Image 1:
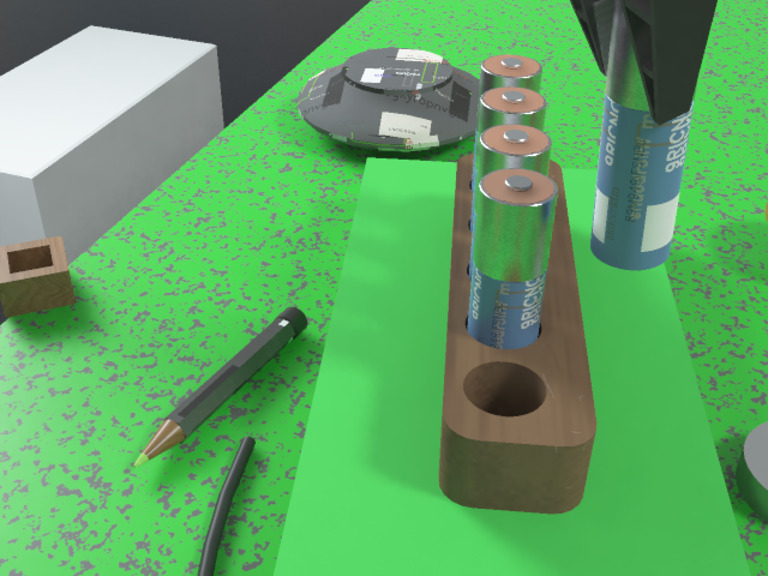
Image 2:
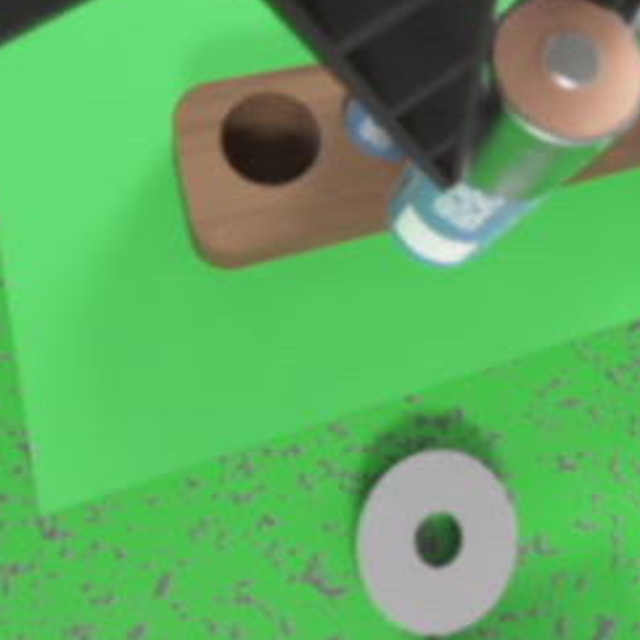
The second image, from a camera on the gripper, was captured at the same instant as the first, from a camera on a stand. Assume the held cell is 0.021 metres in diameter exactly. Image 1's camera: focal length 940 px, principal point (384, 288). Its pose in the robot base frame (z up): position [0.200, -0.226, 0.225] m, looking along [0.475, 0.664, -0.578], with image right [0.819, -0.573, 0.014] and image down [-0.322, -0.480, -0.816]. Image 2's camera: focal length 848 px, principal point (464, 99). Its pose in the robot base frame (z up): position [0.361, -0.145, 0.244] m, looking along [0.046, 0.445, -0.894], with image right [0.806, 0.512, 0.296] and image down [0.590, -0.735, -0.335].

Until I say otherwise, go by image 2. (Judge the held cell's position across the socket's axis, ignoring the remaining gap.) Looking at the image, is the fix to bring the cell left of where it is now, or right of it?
The fix is to bring it left.
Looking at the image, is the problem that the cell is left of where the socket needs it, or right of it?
It's right of it.
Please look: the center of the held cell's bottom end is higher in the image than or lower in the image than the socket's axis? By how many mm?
lower, 23 mm
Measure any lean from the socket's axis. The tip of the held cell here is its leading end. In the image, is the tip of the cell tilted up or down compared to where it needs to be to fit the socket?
down
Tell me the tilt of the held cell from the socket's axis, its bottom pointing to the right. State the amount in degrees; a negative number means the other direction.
3
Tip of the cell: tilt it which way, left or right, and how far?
3° to the left
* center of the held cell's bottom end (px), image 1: (629, 249)
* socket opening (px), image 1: (504, 388)
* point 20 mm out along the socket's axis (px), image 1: (511, 330)
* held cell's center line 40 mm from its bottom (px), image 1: (647, 113)
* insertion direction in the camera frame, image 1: [-0.01, 0.82, 0.58]
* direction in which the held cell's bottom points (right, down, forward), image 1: [0.05, 0.80, 0.60]
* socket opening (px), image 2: (271, 138)
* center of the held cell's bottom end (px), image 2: (438, 214)
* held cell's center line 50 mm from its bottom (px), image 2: (518, 122)
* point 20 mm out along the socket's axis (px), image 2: (280, 110)
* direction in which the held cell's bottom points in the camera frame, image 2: [-0.25, 0.38, 0.89]
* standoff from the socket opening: 33 mm
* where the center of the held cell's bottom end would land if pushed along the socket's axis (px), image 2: (400, 245)
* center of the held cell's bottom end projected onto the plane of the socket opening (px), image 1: (610, 344)
